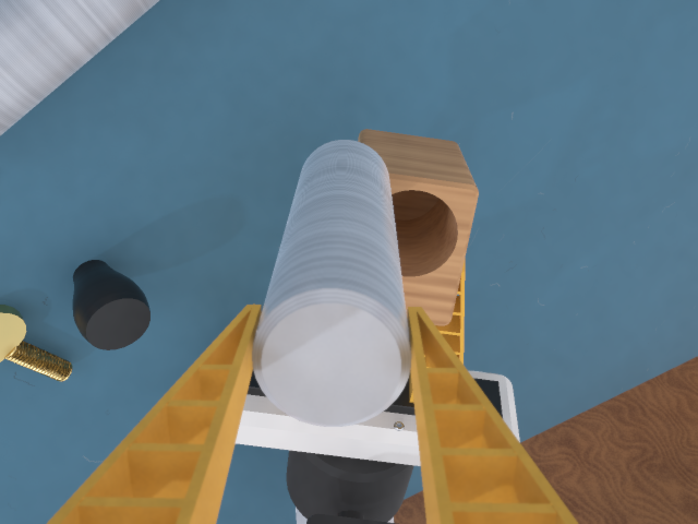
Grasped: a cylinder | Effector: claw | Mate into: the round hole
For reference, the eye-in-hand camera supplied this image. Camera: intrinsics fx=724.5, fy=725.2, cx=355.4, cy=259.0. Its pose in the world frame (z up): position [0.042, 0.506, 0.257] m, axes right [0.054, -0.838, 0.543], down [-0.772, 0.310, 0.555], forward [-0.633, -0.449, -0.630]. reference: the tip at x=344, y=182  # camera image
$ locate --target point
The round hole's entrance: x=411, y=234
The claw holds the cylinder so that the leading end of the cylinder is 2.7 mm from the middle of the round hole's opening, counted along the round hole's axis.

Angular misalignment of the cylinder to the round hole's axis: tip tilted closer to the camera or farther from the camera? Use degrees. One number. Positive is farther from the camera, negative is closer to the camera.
1
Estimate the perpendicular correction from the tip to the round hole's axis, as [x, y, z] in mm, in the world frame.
[-17.6, -16.9, 17.8]
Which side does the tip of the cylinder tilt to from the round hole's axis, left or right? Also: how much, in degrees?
1° left
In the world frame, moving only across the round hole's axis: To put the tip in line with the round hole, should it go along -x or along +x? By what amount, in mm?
17.6 mm -x
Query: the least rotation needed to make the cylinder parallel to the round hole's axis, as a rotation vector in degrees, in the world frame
[0, -1, 1]
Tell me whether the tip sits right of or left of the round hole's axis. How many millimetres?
22.0 mm left
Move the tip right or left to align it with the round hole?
right
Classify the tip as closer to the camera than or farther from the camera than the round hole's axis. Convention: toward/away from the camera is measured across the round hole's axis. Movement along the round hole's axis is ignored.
closer
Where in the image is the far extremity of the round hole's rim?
x=411, y=276
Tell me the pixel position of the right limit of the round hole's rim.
x=457, y=232
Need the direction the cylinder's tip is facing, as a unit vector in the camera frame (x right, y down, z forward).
[0.01, -0.39, 0.92]
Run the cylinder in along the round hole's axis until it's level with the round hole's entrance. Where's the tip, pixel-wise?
x=345, y=179
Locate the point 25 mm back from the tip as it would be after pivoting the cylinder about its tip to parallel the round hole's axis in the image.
x=342, y=207
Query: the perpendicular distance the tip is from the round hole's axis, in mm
30.2
